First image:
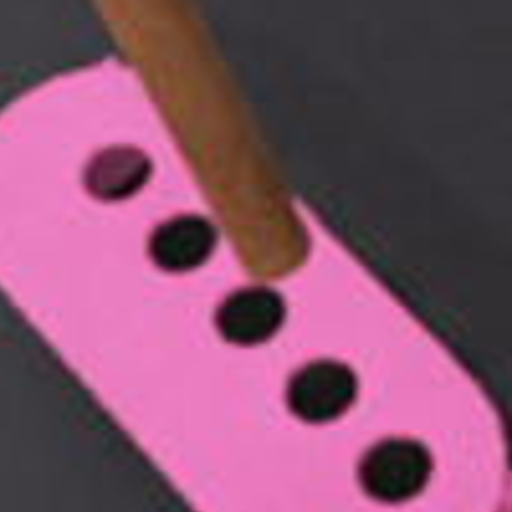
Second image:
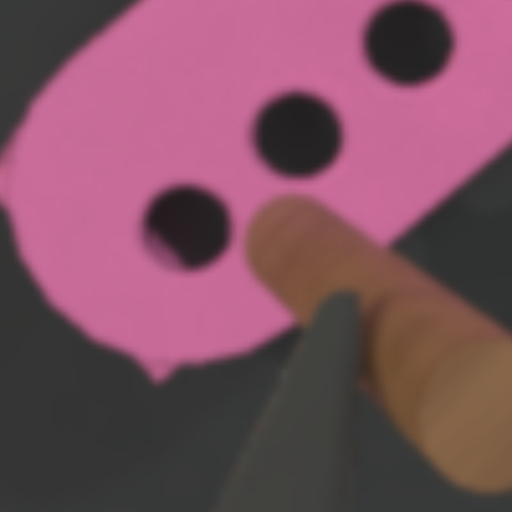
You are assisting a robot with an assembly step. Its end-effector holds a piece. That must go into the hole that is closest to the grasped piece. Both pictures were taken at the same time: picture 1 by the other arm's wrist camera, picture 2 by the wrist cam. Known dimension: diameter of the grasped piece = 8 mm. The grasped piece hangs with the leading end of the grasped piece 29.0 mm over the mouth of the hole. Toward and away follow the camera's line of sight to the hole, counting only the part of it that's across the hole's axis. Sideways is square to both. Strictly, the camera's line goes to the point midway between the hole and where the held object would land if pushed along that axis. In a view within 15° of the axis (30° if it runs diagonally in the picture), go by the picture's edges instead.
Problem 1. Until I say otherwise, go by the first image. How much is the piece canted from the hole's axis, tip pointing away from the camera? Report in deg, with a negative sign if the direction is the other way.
-16

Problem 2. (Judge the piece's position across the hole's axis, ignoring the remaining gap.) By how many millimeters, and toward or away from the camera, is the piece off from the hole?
1.1 mm away from the camera.

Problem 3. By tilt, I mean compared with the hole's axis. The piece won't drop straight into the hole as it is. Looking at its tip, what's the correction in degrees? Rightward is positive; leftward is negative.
-4°
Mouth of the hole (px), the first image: [321, 387]
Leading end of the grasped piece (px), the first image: [277, 253]
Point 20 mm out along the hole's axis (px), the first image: [288, 305]
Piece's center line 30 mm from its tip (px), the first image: [172, 55]
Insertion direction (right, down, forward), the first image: [0.06, 0.61, 0.79]
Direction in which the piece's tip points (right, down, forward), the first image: [0.24, 0.75, 0.62]
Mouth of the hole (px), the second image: [297, 138]
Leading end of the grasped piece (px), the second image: [292, 243]
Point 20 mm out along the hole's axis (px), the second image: [282, 204]
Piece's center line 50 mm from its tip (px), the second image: [422, 355]
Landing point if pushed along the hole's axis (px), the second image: [313, 143]
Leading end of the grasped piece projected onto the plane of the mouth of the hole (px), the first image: [326, 375]
